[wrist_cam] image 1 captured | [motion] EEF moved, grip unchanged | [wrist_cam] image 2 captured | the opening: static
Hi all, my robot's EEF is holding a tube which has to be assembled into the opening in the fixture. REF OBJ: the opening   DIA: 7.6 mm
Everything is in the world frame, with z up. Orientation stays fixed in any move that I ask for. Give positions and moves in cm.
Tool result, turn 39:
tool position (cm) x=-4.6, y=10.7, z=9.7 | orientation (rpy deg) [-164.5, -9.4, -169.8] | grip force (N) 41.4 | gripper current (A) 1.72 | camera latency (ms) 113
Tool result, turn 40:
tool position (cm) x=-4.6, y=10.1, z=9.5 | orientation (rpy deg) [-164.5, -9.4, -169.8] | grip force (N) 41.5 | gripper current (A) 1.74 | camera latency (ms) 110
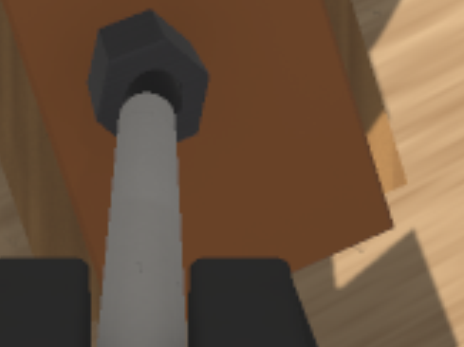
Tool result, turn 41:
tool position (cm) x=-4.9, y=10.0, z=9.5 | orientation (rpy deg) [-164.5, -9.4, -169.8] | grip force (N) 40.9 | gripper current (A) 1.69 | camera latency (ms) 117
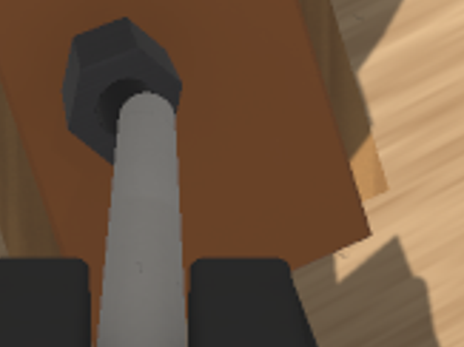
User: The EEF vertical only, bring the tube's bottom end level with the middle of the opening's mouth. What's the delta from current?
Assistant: x=0.0, y=0.0, z=-0.1
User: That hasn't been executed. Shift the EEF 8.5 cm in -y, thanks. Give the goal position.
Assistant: x=-4.9, y=1.5, z=9.5
